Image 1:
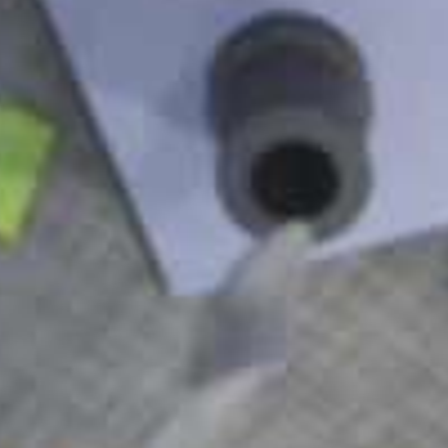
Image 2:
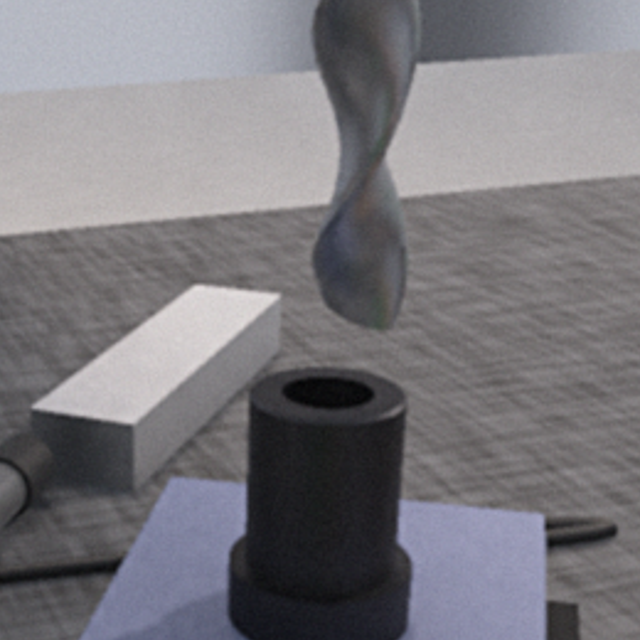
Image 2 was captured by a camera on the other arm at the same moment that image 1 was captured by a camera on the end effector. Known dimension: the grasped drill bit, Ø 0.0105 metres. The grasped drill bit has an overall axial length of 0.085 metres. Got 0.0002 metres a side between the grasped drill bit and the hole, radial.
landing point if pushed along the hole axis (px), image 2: x=352, y=401
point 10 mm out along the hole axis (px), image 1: x=297, y=221
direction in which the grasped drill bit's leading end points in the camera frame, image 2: [0.10, 0.78, 0.62]
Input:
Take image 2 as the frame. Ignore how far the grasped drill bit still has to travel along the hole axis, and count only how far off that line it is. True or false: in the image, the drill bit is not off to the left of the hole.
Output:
True
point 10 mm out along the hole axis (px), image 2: x=331, y=311
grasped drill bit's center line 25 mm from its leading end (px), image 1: x=216, y=403
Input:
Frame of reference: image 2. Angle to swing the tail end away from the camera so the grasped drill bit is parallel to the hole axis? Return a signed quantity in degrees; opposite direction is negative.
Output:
+17
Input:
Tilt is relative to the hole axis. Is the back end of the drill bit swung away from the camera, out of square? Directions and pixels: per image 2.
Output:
No
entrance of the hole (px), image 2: x=327, y=392
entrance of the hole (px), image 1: x=294, y=181
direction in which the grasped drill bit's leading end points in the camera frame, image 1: [0.33, -0.65, 0.68]
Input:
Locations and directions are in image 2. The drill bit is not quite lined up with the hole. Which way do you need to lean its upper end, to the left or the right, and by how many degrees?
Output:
To the right, 2°
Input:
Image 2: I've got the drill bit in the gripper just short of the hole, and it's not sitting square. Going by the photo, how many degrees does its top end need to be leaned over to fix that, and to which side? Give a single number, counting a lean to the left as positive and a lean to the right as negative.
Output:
-2°
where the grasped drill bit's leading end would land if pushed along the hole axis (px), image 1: x=283, y=210
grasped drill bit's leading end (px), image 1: x=285, y=256
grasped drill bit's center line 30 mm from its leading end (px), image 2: x=364, y=61
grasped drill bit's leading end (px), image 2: x=358, y=310
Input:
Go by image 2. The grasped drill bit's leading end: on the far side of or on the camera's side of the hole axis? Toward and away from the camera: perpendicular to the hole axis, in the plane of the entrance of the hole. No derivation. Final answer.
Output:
camera's side
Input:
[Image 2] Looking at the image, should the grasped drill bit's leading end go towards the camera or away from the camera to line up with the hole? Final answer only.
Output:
away
